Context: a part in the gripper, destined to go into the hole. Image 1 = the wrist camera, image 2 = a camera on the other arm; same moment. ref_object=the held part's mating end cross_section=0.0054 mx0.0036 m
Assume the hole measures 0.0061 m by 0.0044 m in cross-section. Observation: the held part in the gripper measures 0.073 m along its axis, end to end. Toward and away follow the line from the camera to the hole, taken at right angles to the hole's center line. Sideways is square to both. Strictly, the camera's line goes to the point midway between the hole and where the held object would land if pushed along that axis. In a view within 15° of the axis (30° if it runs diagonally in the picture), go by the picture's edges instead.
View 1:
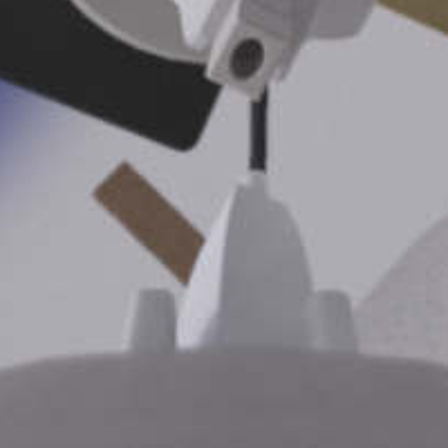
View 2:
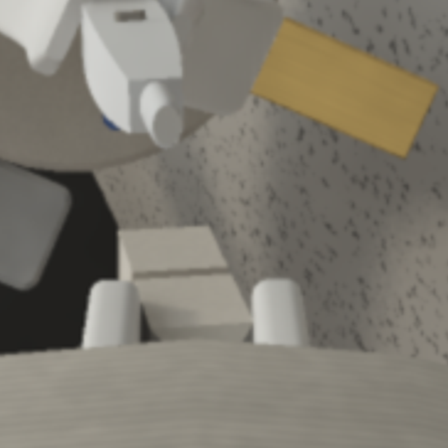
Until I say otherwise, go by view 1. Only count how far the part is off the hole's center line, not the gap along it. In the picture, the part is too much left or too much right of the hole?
Too much right
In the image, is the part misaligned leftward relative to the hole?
No
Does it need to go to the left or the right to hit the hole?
left
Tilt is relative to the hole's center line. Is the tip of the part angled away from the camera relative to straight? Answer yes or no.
yes
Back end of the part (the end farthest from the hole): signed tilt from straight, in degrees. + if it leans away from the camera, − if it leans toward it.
-2°
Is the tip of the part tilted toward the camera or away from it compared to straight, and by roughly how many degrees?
Away from the camera, 2°
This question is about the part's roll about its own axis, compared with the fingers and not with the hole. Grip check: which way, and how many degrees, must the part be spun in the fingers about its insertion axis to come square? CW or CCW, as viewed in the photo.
CCW 27°
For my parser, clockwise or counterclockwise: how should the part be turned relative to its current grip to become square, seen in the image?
counterclockwise
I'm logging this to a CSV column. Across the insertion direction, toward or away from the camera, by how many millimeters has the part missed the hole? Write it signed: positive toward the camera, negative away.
-6.2
